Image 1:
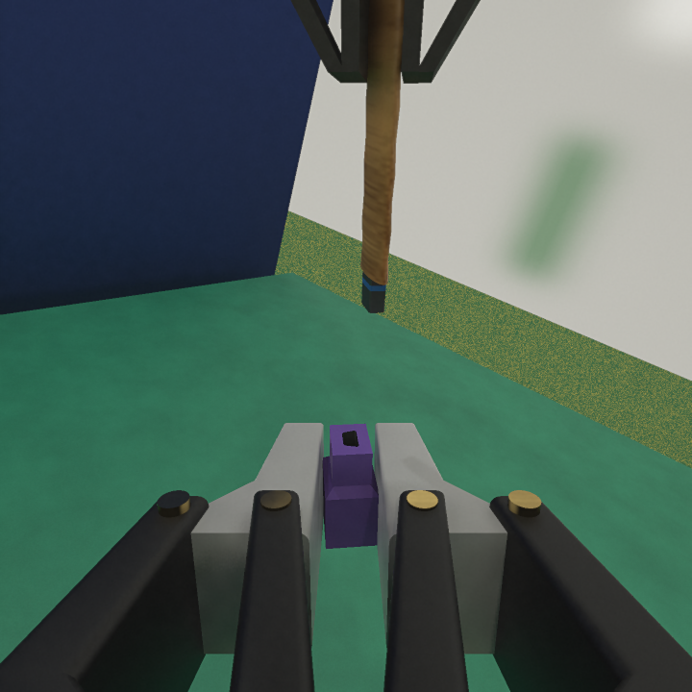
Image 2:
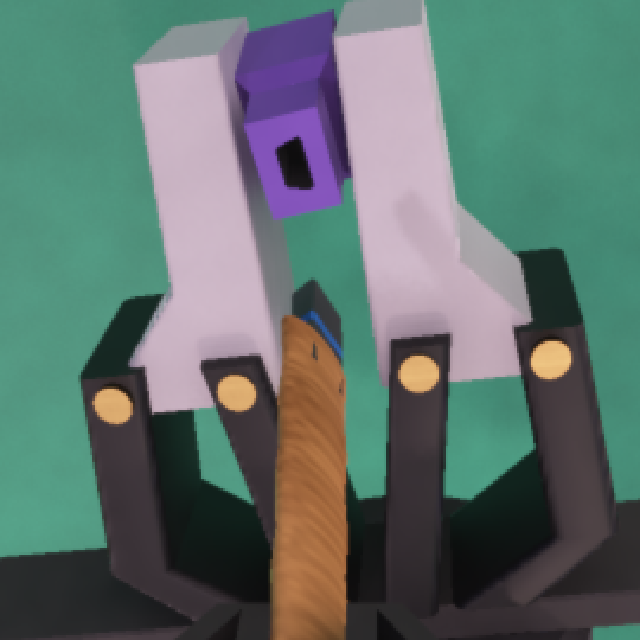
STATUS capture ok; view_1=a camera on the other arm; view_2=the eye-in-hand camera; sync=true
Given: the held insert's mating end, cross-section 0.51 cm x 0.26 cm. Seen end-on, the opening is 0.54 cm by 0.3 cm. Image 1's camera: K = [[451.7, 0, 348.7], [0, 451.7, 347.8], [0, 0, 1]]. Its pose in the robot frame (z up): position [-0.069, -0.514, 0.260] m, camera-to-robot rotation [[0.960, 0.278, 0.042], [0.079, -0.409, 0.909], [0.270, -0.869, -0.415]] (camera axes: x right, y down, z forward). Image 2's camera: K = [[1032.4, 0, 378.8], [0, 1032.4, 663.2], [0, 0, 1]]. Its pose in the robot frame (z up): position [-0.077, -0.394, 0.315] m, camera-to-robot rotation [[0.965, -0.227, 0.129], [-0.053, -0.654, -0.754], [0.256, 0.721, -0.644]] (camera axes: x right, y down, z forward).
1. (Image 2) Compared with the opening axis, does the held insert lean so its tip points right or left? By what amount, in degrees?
2.7° left

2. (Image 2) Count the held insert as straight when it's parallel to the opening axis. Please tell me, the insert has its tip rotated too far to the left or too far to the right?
Too far to the left.

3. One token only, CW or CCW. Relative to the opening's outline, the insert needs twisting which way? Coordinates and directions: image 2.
CW

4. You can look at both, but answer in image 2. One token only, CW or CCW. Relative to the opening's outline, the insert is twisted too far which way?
CCW

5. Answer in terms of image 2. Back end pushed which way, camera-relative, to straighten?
Toward the camera.

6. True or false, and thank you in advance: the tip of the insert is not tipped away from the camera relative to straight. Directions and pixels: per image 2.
True

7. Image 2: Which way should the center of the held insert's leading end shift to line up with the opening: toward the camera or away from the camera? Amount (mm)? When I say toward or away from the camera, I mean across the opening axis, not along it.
0.7 mm away

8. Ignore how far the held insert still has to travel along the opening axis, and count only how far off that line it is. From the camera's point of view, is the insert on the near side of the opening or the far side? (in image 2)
The near side.

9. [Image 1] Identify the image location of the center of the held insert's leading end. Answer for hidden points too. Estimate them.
(372, 307)

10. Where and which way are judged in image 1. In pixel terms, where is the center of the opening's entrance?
(350, 438)

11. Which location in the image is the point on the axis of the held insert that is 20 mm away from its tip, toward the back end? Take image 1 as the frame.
(378, 187)

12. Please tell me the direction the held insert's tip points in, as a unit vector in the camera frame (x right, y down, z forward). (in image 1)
[-0.02, 0.83, 0.56]

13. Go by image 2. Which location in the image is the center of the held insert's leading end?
(315, 304)

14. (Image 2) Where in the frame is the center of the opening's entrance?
(294, 165)

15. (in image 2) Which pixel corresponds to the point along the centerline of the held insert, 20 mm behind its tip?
(312, 482)

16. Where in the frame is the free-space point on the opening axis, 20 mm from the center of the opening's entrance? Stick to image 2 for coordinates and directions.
(282, 263)

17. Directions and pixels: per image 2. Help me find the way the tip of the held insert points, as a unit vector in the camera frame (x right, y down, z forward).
[-0.02, -0.85, 0.52]

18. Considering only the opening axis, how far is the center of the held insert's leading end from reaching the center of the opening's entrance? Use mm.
27.4 mm

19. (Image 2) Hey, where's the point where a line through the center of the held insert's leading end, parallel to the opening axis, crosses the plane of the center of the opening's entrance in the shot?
(326, 163)

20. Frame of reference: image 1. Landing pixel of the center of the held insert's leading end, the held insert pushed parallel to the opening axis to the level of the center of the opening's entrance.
(367, 439)

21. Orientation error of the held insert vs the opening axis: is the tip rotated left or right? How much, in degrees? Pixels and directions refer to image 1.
0.3° left
